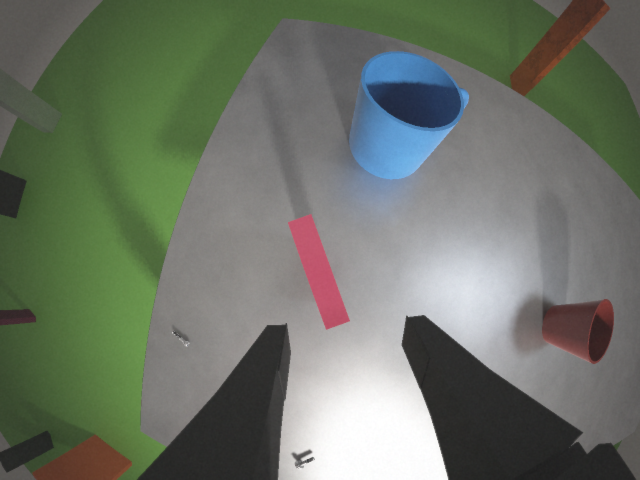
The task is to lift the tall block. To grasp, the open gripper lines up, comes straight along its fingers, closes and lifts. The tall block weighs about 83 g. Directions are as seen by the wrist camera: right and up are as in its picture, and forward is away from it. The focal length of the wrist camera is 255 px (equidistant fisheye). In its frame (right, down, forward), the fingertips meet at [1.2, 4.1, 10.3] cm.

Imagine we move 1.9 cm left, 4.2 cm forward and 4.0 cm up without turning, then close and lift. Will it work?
Yes

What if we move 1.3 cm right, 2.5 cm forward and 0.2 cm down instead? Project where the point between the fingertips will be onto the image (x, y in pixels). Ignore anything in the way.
[366, 321]

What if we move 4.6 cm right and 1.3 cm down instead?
[441, 354]
